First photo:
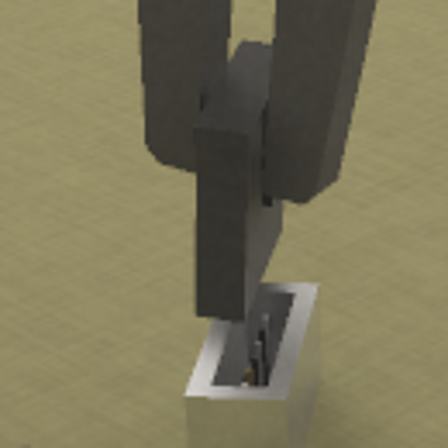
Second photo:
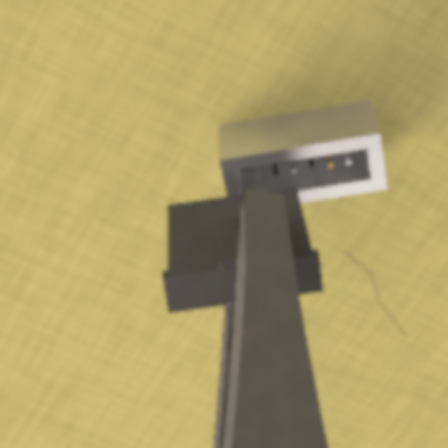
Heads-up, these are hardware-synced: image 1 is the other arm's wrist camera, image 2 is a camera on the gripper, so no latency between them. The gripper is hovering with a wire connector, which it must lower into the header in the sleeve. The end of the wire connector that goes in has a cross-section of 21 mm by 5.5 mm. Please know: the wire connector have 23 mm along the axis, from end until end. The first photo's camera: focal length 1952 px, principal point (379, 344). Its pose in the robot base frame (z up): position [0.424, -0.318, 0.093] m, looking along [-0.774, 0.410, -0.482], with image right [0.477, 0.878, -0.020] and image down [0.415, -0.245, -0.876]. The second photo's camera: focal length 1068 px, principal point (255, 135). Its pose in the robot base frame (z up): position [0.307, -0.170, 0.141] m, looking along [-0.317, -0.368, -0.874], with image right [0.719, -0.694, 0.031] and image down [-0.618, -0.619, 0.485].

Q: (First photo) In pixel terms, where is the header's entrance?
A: (255, 337)
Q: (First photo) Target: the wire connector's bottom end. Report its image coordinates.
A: (240, 273)
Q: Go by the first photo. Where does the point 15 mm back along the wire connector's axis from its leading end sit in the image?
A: (243, 154)
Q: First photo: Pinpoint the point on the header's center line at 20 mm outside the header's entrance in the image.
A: (245, 166)
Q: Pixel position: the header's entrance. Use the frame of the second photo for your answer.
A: (303, 174)
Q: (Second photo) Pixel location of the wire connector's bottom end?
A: (234, 209)
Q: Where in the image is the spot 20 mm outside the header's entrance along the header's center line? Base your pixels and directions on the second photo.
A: (313, 245)
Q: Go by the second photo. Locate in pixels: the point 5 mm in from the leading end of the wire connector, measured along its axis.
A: (236, 224)
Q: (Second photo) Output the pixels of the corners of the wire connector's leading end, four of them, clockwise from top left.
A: (167, 203), (296, 185), (300, 215), (172, 233)
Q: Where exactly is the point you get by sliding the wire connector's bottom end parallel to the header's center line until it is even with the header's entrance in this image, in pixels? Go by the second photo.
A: (234, 204)
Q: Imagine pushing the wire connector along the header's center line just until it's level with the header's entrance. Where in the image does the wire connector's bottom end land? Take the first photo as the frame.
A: (240, 285)
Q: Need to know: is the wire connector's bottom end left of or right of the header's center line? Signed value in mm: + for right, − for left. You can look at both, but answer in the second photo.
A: -11.7
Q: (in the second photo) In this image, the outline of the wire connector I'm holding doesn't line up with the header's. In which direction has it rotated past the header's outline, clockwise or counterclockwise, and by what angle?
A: Clockwise, 3°.
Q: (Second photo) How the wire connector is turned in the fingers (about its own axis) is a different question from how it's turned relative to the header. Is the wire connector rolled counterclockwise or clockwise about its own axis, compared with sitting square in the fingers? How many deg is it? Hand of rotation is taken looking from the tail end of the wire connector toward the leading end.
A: 16° counterclockwise
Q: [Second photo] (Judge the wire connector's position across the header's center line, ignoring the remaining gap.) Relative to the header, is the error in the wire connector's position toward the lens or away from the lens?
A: Away from the lens
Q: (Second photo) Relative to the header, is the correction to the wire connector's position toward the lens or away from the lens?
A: Toward the lens
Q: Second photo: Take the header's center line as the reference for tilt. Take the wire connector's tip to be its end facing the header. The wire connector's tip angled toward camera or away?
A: away
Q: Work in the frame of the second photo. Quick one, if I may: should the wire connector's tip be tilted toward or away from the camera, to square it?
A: Toward
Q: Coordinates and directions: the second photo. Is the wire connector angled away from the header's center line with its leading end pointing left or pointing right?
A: Left
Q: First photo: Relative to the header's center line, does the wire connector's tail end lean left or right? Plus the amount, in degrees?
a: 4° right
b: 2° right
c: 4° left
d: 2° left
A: a
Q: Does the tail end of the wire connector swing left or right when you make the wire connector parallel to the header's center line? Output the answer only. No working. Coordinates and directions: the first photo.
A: Left
